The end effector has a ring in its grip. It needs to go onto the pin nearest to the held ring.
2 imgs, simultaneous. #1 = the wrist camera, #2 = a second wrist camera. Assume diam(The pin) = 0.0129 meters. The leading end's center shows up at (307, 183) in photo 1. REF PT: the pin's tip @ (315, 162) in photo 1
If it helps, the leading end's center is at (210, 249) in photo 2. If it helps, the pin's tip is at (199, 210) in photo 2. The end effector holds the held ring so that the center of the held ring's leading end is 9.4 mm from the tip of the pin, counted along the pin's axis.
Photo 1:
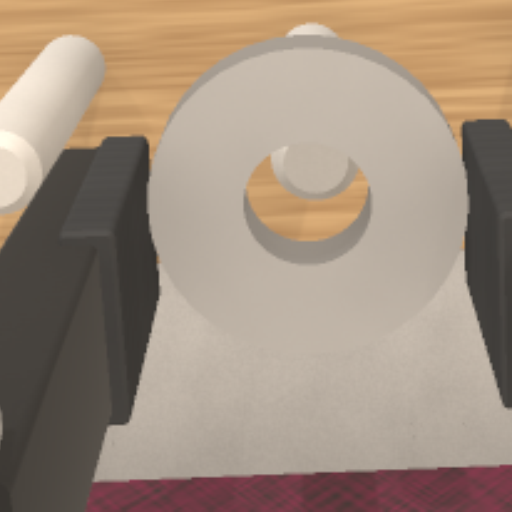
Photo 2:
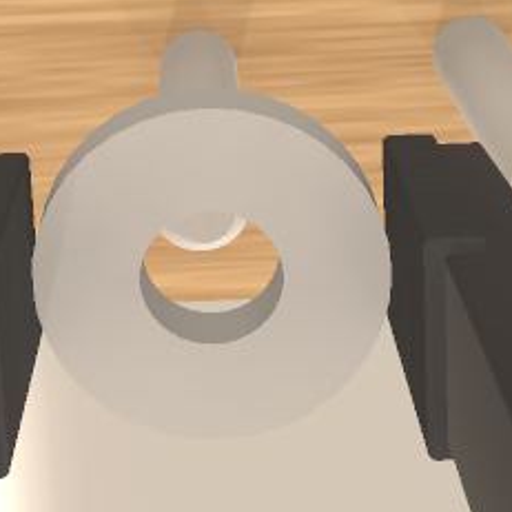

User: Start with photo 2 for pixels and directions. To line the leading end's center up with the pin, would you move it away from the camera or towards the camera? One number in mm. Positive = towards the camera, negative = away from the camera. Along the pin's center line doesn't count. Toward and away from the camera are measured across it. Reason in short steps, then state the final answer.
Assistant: Photo 2: leading end at (210, 249), pin at (199, 210)
Photo 1: leading end at (307, 183), pin at (315, 162)
Let g be the gap along the axis, d the offset away from photo 2's camera, and s the offset to the right in photo 2
s ≈ 1.3 mm
In photo 2 it looks 4.6 mm out along the axis: 0.42 g + 0.91 d - 0.01 s = 4.6
In photo 1 it looks 2.7 mm out along the axis: 0.35 g - 0.94 d - 0.02 s = 2.7
Solving: g = 9.6 mm, d = 0.7 mm
Answer: 0.7
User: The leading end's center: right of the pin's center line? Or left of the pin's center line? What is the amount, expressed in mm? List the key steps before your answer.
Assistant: Leading end at (210, 249), pin at (199, 210)
Gap along the axis ≈ 9.4 mm
Pushed straight on, it lands at (210, 215)
Its miss has a component of 10.0 px right
Scale that way ≈ 7.83 px/mm
Offset = 10.0 / 7.83 = 1.3 mm
Answer: right, 1.3 mm
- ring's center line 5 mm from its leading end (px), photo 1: (307, 197)
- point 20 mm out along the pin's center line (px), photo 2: (200, 288)
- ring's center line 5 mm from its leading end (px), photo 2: (211, 269)
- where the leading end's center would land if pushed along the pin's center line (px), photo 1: (306, 158)
